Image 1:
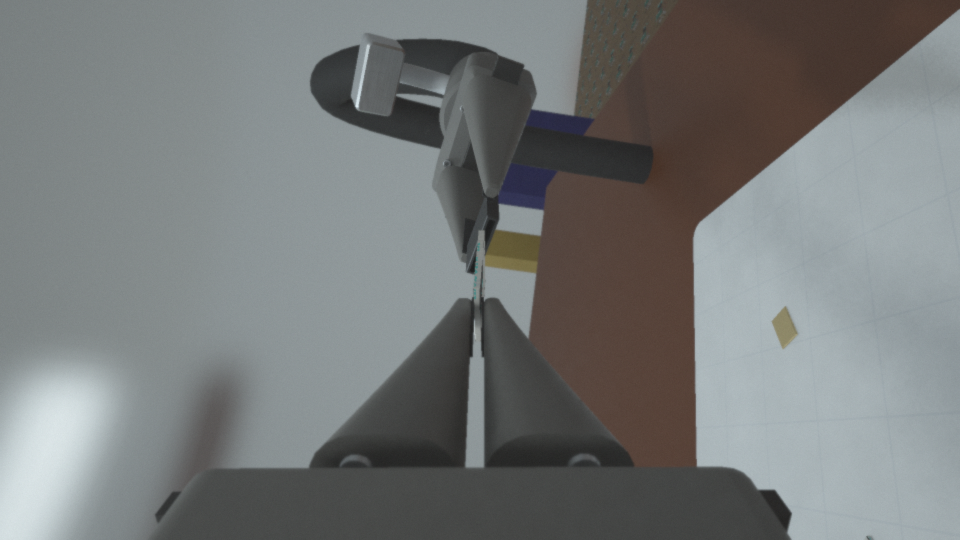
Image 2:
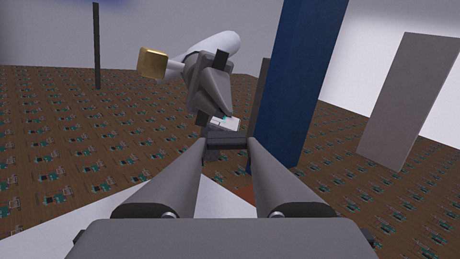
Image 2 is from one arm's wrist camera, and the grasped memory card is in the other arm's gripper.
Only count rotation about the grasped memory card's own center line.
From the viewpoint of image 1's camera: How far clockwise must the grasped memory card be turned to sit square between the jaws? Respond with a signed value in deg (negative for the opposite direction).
0.2
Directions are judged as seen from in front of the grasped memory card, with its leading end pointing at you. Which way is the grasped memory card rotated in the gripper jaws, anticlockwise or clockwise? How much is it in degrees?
clockwise, 0.2°
